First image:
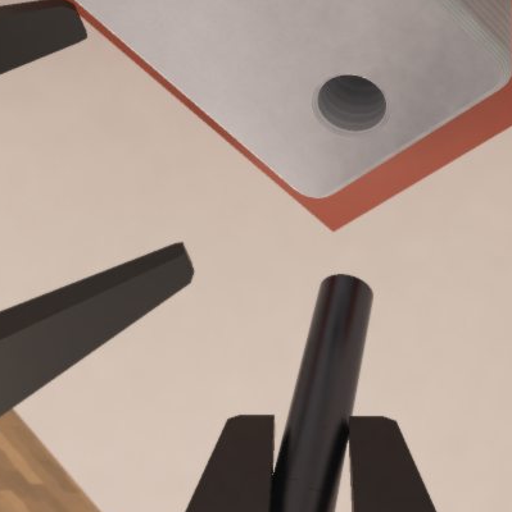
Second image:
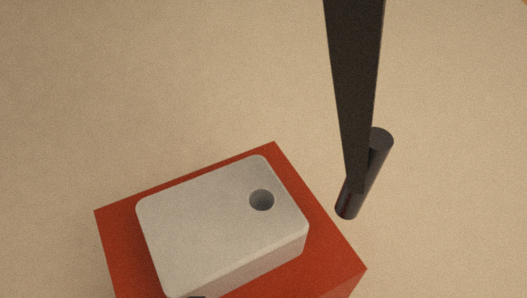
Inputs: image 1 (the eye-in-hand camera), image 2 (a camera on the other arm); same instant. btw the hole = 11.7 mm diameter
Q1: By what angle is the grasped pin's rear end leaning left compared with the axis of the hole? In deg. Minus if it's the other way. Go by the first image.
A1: 1
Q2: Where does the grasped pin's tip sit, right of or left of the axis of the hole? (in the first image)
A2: right
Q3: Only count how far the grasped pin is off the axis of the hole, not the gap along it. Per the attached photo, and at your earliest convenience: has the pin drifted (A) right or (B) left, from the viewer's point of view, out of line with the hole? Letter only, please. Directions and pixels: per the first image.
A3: A
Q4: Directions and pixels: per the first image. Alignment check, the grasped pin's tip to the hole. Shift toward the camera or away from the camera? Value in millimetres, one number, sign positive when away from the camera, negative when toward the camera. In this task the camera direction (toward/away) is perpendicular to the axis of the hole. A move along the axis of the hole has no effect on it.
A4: -36.1
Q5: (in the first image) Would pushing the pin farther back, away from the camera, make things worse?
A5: Yes
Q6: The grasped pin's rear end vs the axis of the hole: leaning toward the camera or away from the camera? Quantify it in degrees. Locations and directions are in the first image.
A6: away, 1 degree
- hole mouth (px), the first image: [350, 106]
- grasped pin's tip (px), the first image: [346, 293]
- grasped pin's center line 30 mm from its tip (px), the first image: [314, 442]
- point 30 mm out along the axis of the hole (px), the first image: [318, 233]
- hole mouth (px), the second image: [261, 198]
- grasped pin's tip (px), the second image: [346, 209]
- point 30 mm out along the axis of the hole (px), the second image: [263, 157]
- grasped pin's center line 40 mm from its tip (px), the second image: [373, 149]
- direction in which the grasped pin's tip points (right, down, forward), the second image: [-0.04, 0.62, 0.78]
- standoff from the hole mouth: 8.4 mm
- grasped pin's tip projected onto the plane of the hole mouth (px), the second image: [342, 219]
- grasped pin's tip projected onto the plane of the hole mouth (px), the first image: [353, 259]
